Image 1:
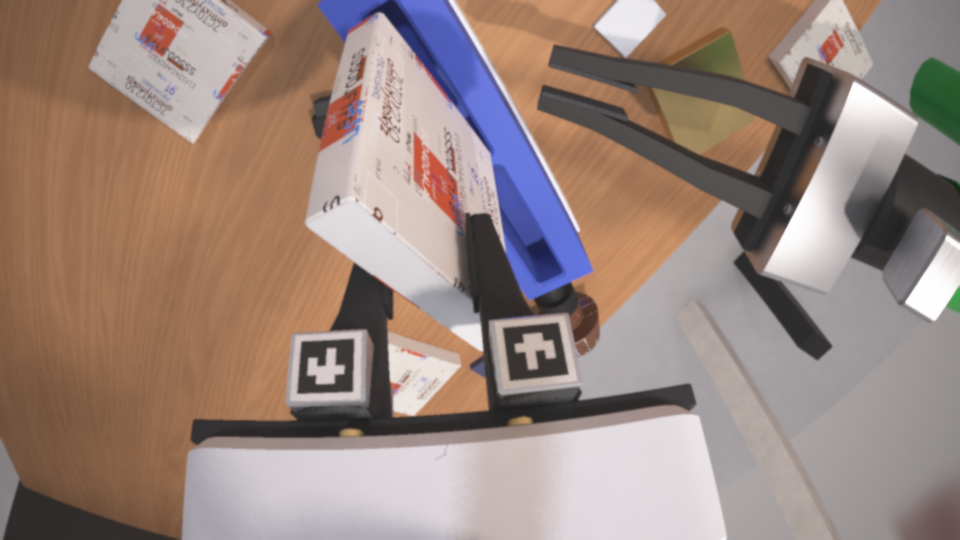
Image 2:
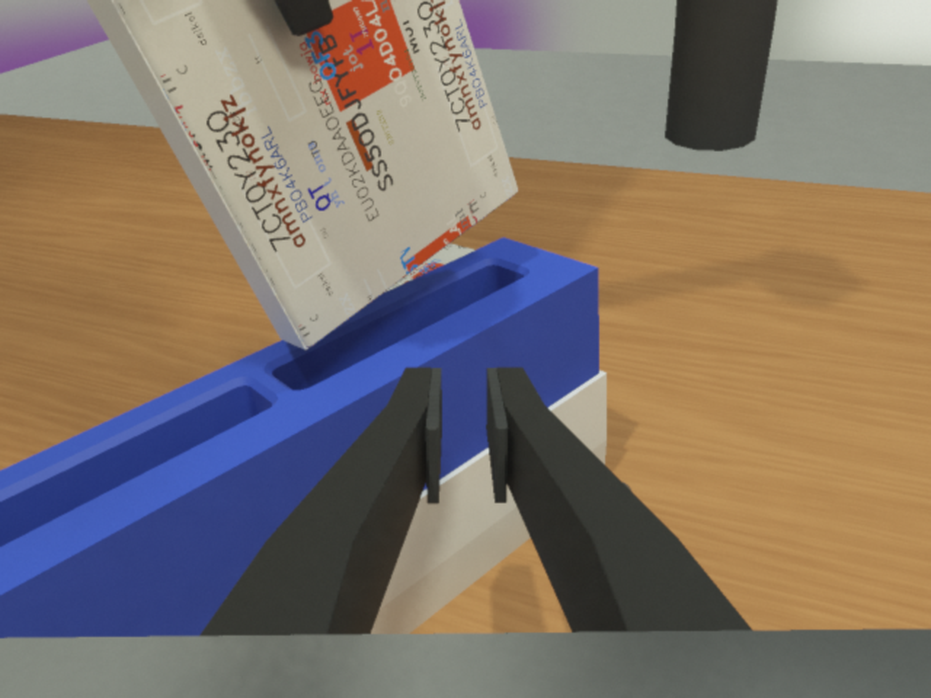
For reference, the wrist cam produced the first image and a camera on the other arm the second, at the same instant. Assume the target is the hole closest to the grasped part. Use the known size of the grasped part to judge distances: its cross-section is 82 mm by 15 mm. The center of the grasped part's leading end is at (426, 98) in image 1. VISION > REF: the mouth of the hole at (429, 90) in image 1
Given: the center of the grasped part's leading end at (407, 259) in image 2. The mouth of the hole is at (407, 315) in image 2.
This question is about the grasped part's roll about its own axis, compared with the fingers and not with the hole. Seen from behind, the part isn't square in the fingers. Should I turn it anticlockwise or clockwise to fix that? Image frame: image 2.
clockwise
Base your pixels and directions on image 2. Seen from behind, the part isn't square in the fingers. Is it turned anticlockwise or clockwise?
anticlockwise
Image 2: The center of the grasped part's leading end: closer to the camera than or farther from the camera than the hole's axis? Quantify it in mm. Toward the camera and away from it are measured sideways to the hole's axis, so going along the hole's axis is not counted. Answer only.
1 mm farther
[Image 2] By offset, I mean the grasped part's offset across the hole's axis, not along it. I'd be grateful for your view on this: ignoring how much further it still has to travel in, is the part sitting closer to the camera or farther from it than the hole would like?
farther
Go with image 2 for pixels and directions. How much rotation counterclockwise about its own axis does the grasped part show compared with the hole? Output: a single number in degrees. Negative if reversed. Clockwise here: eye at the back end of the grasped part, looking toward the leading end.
1
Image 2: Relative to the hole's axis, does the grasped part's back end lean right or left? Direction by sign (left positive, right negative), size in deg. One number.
13
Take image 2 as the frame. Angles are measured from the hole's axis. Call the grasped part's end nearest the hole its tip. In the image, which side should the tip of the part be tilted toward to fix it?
Left
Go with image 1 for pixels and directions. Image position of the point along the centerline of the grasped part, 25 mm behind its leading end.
(427, 139)
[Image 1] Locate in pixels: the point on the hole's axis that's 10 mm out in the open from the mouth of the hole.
(429, 98)
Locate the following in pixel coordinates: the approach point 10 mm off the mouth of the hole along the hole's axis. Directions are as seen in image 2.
(402, 284)
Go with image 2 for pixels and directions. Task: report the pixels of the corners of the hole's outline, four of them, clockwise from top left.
(266, 366), (491, 258), (528, 271), (298, 389)
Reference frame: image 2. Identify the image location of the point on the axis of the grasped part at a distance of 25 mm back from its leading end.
(373, 178)
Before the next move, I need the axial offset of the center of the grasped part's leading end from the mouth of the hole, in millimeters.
17
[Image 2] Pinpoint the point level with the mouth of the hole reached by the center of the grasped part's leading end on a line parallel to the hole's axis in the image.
(416, 311)
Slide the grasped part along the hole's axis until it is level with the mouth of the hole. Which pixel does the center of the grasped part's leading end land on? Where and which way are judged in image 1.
(426, 84)
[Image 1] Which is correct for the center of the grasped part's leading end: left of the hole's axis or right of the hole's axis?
left
